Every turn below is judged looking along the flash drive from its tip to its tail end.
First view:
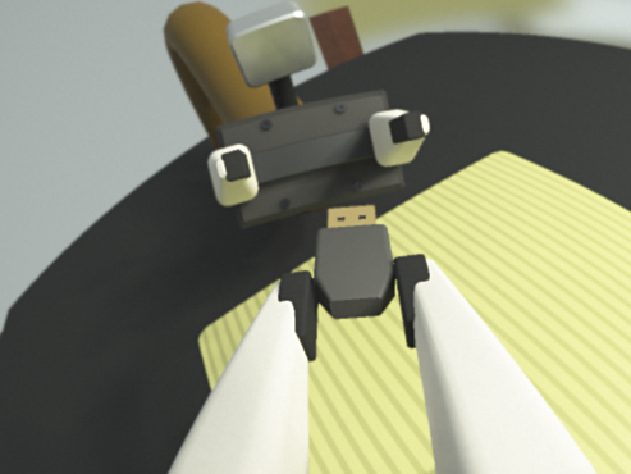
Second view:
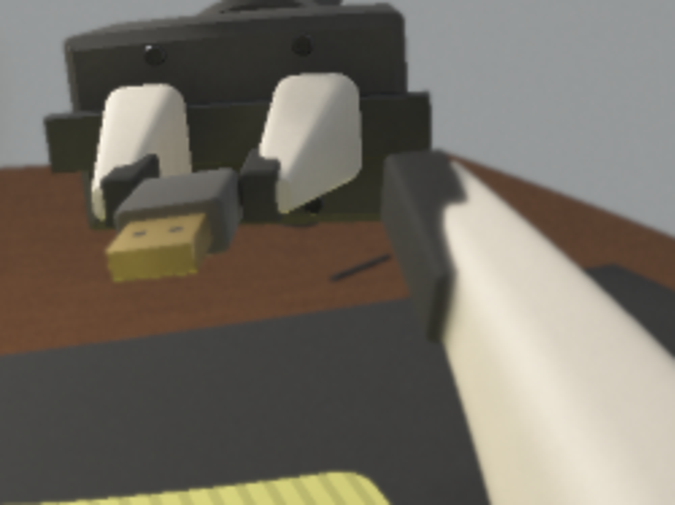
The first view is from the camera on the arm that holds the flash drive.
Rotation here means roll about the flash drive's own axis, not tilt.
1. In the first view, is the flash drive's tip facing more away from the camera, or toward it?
away
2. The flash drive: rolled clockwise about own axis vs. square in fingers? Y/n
no
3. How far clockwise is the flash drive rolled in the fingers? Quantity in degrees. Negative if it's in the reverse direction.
-5.0
